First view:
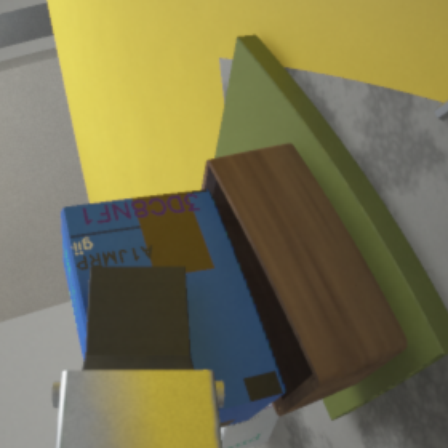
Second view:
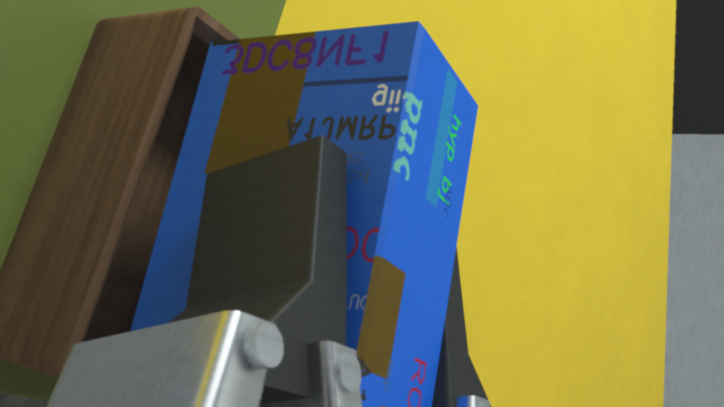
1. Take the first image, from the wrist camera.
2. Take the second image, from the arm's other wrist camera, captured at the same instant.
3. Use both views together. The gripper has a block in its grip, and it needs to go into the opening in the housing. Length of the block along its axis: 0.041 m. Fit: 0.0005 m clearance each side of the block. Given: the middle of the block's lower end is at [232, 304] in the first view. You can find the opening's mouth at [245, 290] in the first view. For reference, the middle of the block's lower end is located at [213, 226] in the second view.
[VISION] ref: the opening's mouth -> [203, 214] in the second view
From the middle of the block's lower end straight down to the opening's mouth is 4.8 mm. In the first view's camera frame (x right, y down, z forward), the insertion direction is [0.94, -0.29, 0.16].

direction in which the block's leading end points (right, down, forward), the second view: [-0.88, -0.02, 0.48]
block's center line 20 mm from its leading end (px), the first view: [160, 318]
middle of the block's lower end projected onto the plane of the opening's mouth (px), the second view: [194, 224]
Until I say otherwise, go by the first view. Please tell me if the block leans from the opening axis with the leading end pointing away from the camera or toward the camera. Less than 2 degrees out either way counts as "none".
away
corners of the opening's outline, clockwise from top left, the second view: [200, 31], [294, 102], [206, 388], [85, 359]
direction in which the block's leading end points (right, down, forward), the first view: [0.96, -0.17, 0.22]
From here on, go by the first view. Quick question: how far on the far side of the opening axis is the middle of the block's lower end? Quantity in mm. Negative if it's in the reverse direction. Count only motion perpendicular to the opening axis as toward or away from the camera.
0.4
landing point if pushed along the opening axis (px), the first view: [248, 299]
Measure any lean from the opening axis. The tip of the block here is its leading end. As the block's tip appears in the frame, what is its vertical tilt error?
Tip tilted down
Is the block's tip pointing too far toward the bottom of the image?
Yes
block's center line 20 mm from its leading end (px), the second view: [309, 230]
